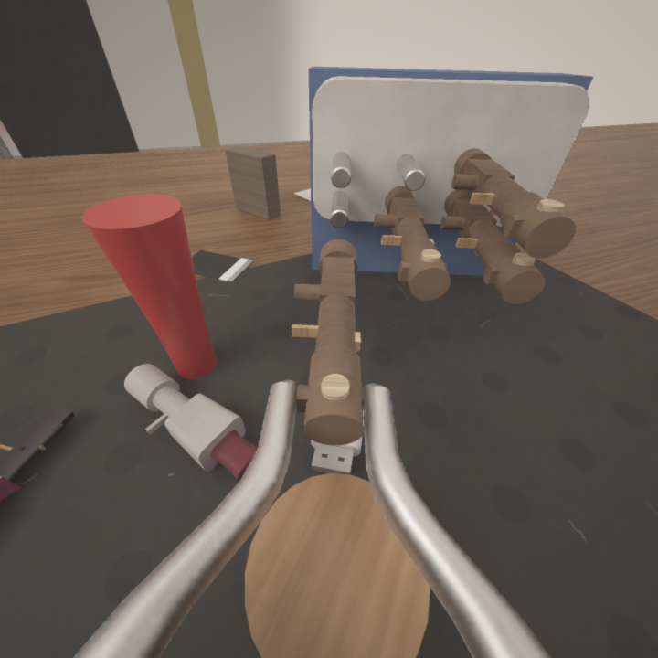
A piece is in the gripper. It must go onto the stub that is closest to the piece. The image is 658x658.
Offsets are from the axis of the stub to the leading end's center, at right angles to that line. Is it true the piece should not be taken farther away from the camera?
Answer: Yes

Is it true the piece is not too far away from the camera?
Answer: No

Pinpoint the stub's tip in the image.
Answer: (339, 219)

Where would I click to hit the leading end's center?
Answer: (338, 255)

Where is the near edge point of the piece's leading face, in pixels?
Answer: (338, 238)

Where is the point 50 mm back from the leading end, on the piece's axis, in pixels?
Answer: (336, 333)

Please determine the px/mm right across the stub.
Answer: 2.0

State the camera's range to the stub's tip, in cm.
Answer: 16.1 cm

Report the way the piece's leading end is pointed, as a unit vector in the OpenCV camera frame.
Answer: [0.04, -0.67, 0.74]
